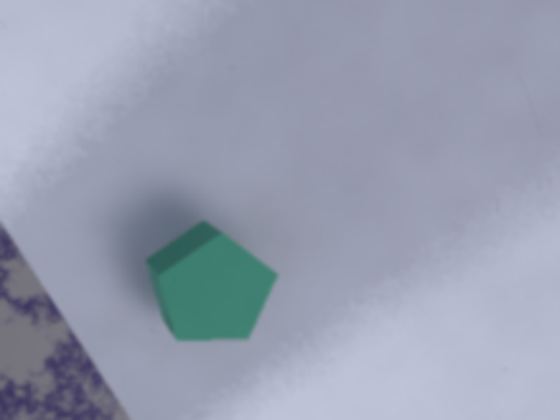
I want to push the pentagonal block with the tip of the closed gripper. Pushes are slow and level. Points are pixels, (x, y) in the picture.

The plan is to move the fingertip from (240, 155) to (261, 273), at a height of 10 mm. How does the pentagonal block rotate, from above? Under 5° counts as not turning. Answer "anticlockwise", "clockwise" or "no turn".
clockwise

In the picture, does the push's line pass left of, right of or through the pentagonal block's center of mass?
Right of it

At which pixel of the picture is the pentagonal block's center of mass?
(207, 284)
